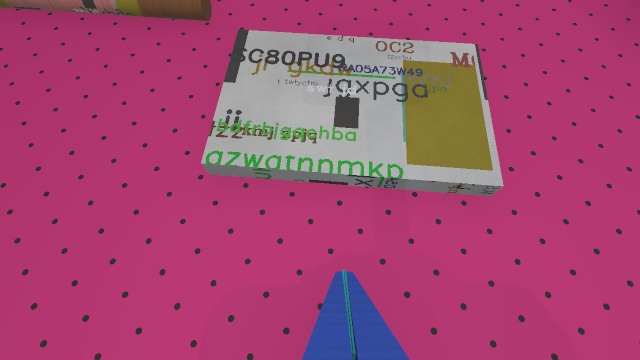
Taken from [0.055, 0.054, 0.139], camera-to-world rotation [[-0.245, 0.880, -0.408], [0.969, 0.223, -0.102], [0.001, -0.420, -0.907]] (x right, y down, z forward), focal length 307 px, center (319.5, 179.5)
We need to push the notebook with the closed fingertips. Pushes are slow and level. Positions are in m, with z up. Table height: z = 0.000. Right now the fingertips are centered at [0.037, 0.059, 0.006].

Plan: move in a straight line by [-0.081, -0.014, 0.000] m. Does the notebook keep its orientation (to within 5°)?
Yes

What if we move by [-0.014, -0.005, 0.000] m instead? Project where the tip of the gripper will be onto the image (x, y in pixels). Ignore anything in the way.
[339, 245]

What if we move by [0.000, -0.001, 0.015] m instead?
[344, 274]

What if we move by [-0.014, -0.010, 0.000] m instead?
[327, 240]
